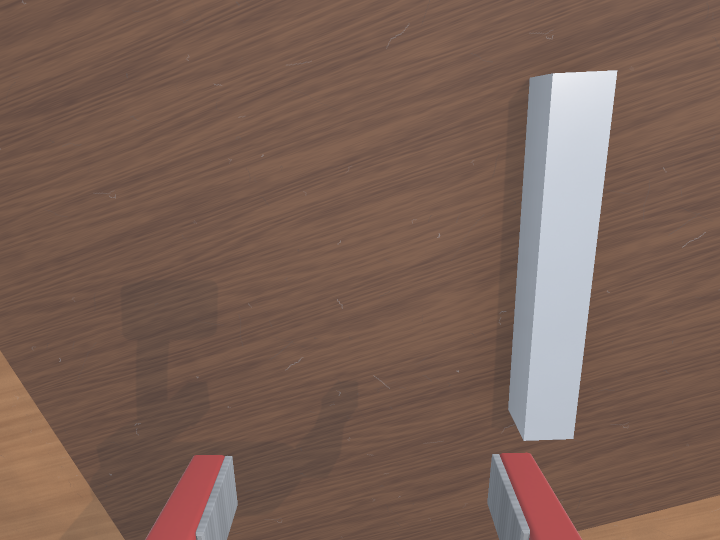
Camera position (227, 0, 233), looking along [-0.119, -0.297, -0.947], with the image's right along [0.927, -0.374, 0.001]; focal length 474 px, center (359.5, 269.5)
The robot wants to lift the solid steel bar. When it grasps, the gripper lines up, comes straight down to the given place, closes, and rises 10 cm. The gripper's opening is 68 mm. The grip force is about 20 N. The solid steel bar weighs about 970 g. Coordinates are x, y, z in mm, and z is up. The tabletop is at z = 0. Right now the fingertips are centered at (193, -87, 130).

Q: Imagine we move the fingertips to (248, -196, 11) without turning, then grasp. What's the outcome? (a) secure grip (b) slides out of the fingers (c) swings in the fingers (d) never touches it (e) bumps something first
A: d

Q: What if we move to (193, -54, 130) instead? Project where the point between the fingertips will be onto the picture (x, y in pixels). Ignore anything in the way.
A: (312, 379)

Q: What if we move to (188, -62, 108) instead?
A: (316, 366)

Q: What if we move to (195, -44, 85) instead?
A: (318, 279)

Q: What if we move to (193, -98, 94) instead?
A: (374, 427)
